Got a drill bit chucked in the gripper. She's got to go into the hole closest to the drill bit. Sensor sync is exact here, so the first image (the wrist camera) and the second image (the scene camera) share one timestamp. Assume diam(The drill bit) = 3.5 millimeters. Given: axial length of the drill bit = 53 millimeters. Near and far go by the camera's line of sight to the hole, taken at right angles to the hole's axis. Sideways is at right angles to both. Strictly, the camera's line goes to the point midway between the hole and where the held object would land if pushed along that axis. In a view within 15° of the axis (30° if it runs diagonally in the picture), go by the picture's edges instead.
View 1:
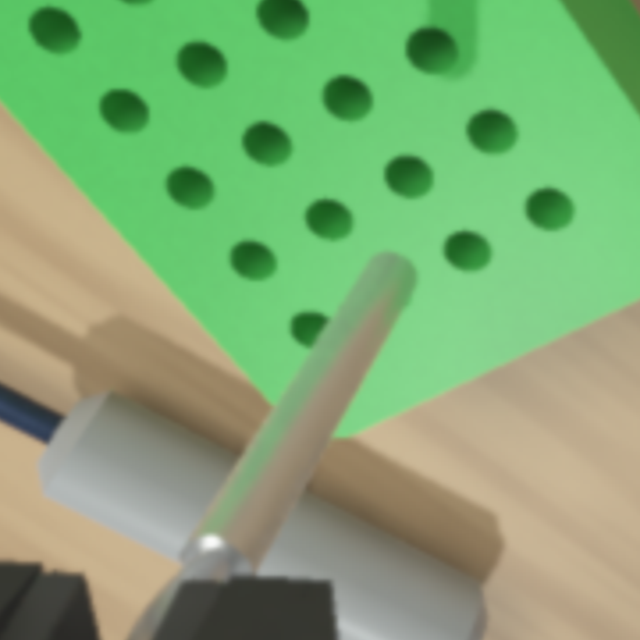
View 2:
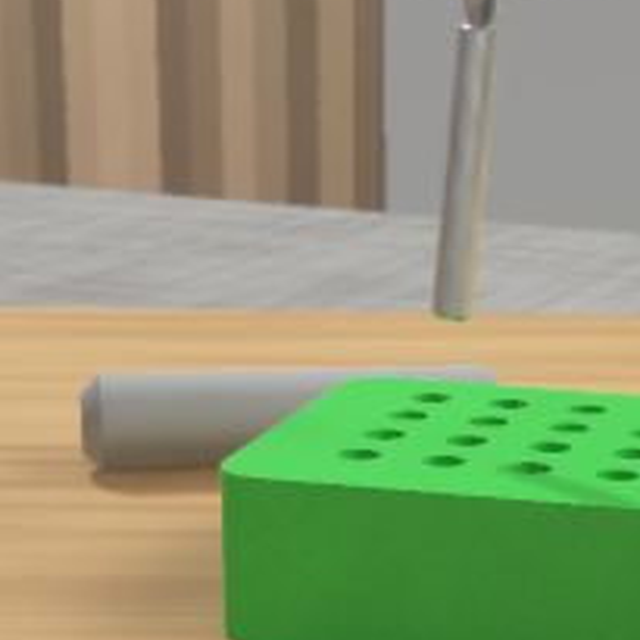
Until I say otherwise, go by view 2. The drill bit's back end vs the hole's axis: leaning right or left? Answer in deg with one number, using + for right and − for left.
5
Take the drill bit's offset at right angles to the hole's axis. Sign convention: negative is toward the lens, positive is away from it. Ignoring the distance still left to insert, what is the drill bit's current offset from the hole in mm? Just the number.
-1
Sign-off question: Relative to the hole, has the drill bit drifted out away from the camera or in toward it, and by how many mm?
In toward the camera, 1 mm
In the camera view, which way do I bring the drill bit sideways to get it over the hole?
To the right
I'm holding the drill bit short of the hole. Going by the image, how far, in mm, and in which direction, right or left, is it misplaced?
1 mm, left
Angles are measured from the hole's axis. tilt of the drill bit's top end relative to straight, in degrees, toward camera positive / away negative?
-3°
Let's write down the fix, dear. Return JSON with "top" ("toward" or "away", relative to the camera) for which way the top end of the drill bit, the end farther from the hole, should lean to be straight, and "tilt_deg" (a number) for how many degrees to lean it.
{"top": "toward", "tilt_deg": 3}
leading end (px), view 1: (394, 271)
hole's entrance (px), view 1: (409, 176)
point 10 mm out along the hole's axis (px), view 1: (372, 258)
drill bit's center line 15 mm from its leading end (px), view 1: (295, 434)
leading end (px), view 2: (451, 317)
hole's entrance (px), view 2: (466, 440)
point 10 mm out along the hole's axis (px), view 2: (467, 325)
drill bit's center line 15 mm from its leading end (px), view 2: (468, 137)
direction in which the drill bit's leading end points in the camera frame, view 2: [-0.11, 0.96, 0.26]
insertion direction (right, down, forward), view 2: [-0.02, 0.95, 0.31]
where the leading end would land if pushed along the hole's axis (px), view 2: (450, 442)
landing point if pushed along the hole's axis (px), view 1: (431, 181)
